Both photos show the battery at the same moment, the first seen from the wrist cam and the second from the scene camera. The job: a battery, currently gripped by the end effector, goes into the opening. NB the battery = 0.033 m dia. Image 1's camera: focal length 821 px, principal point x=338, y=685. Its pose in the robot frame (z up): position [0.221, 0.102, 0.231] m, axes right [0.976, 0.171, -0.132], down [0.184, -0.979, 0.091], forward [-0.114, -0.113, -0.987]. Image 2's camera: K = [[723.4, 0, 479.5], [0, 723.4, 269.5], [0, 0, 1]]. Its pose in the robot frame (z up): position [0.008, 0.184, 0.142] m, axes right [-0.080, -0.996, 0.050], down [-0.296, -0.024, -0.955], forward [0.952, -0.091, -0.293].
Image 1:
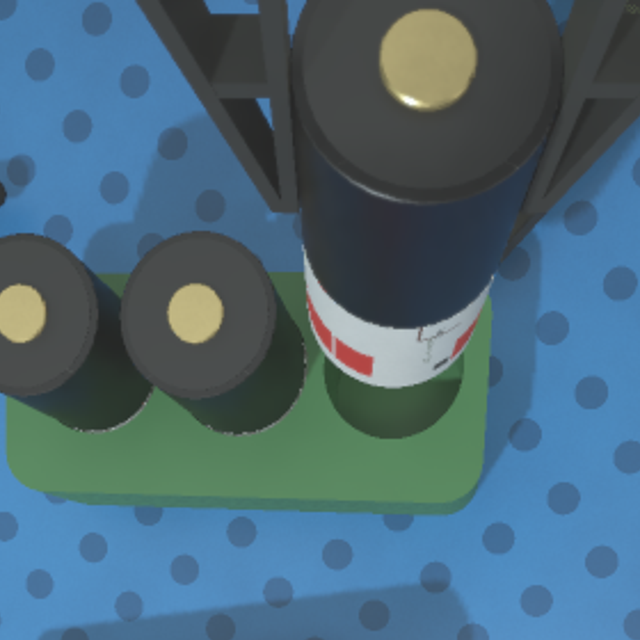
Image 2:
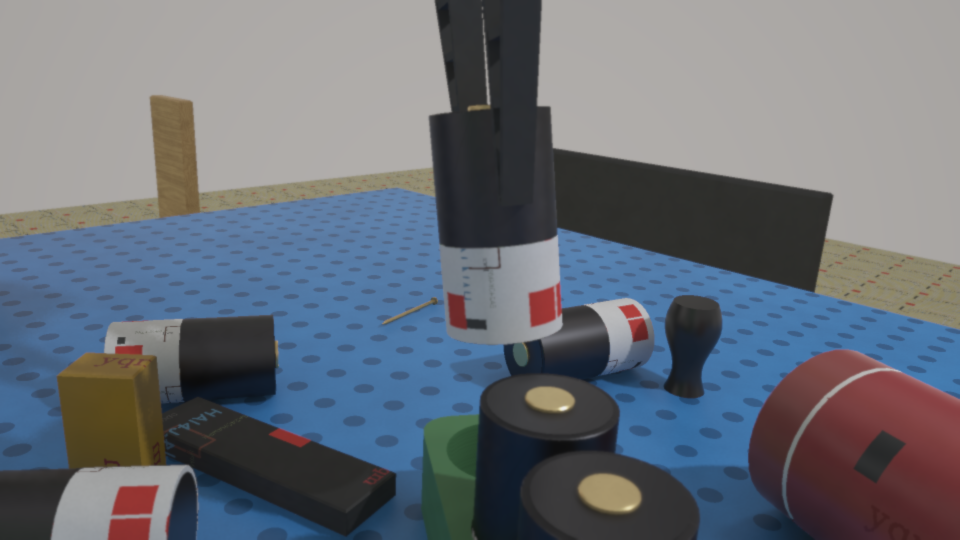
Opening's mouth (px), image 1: x=393, y=367
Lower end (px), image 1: x=393, y=302
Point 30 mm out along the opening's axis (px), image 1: x=383, y=324
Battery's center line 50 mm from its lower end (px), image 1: x=418, y=127
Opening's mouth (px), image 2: x=502, y=450
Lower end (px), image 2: x=504, y=328
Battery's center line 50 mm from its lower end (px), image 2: x=492, y=151
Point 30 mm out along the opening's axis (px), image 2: x=509, y=357
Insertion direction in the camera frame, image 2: [-0.05, 0.95, 0.29]
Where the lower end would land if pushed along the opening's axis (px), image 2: x=496, y=446
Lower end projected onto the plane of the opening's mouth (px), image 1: x=403, y=361

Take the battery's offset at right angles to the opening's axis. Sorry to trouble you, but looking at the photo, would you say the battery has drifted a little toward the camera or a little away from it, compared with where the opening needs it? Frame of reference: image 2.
away

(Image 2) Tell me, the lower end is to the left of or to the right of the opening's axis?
Left

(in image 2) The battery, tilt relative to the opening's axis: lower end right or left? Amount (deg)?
Right, 7°

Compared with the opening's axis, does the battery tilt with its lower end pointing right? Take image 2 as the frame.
Yes

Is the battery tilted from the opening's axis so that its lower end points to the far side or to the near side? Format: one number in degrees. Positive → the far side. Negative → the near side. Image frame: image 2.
-6

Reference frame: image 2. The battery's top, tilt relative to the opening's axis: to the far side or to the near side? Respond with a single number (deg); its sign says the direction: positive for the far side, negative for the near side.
+6
